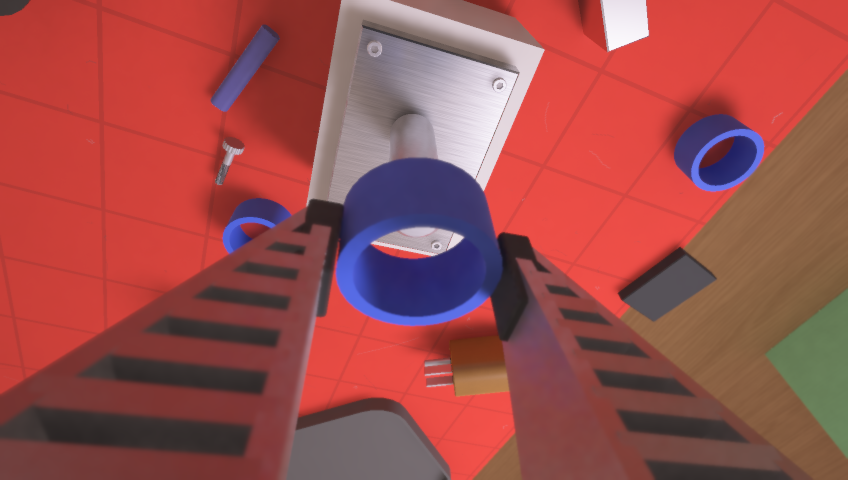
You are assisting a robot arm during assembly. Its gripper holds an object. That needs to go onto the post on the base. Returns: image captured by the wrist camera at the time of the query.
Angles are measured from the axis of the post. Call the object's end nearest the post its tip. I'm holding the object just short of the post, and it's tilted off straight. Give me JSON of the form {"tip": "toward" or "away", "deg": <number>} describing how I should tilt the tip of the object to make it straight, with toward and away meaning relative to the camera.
{"tip": "away", "deg": 7}
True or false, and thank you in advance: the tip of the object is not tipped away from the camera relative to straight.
True
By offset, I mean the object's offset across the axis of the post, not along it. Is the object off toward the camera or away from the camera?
toward the camera
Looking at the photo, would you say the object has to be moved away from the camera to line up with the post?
Yes
